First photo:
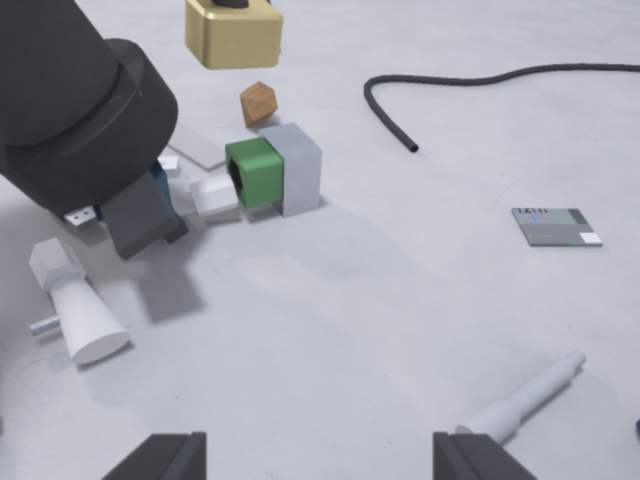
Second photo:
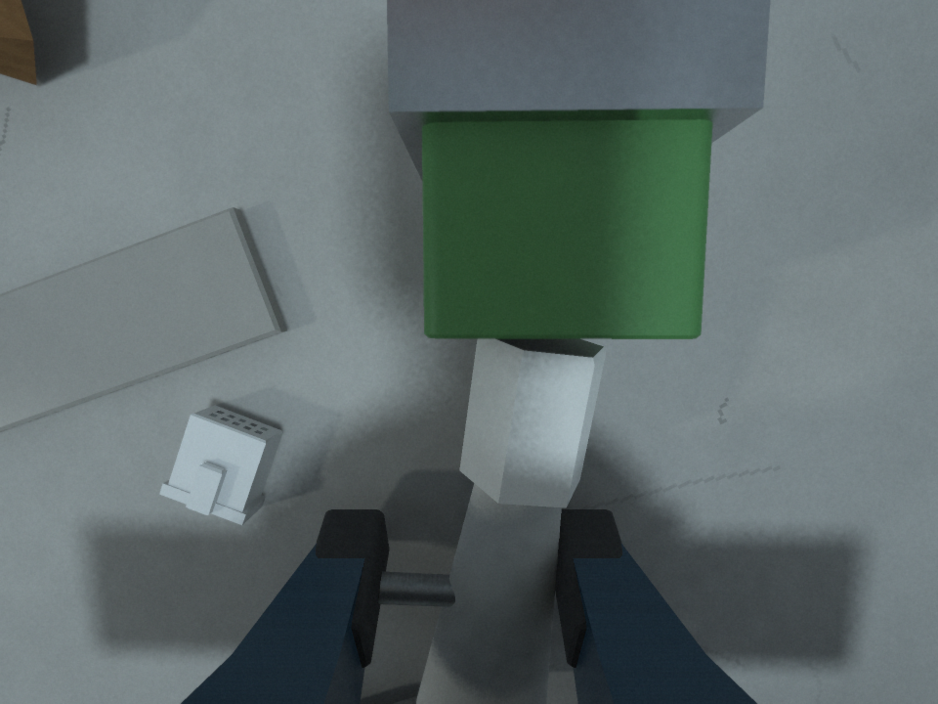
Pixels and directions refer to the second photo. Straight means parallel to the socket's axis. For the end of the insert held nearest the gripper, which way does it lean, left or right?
left
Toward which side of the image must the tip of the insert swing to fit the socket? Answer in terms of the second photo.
Left
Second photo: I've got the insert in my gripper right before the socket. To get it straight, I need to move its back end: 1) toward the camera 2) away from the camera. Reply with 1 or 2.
1
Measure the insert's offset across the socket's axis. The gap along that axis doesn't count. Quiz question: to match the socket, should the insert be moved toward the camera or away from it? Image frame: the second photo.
Toward it
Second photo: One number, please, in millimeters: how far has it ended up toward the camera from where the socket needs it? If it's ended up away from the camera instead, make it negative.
-7.5 mm
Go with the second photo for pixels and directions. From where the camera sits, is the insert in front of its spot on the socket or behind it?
behind
